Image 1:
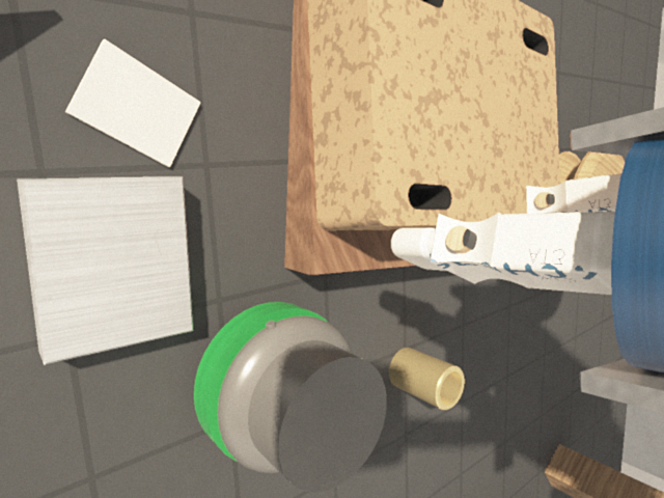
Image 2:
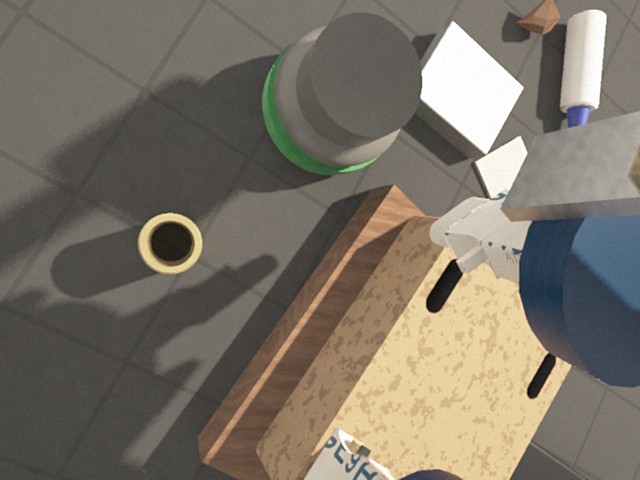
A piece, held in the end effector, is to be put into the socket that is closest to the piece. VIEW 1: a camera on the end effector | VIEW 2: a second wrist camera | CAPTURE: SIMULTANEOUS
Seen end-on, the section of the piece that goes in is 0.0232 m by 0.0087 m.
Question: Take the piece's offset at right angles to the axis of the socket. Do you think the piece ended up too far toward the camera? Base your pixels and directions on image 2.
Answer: Yes

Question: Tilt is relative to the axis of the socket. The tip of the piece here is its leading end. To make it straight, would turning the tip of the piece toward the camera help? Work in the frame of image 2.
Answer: Yes

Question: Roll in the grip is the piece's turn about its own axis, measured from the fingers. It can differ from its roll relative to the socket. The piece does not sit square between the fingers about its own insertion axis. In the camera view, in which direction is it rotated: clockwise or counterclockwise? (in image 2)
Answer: Clockwise

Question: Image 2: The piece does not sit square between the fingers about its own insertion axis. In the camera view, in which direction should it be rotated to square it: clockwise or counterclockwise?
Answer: Counterclockwise

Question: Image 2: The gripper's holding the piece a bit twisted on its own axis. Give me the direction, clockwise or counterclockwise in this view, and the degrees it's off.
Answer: Clockwise, 18°

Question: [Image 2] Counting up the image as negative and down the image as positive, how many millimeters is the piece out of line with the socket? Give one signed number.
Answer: -24.1 mm

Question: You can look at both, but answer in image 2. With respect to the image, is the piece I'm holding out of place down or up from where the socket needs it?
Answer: up

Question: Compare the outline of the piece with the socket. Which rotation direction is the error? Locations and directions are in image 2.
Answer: Clockwise

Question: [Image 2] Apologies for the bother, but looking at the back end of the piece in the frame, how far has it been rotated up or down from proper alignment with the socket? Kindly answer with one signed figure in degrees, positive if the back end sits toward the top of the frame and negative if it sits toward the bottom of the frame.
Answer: -5°
